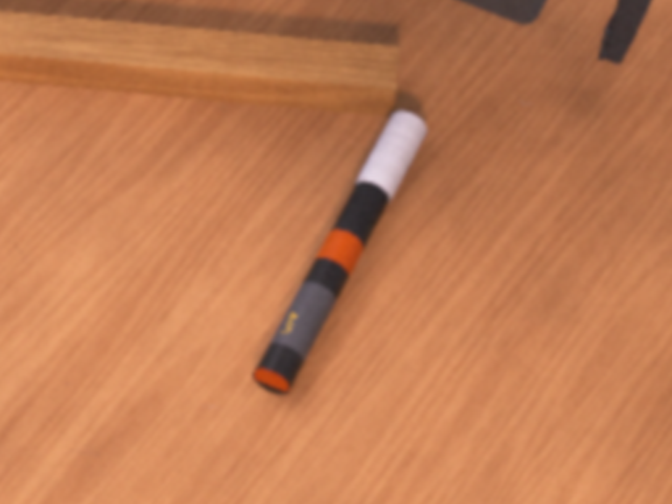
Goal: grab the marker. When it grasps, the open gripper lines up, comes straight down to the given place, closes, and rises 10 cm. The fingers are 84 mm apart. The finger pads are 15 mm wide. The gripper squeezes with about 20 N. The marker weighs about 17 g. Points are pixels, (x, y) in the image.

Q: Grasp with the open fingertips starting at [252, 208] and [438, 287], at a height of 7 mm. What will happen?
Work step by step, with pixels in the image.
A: Way in: clear.
The fingers overlap it by 9 mm from their tips.
Width at the pads: 16 mm
Once gripped, the pads press on it head-on.
Weight: about 17 g
Center of mass: [343, 246], 0 mm horizontally from the middle of where it's gripped
The pads can hold that.
Answer: It's held firmly, and lifts cleanly.
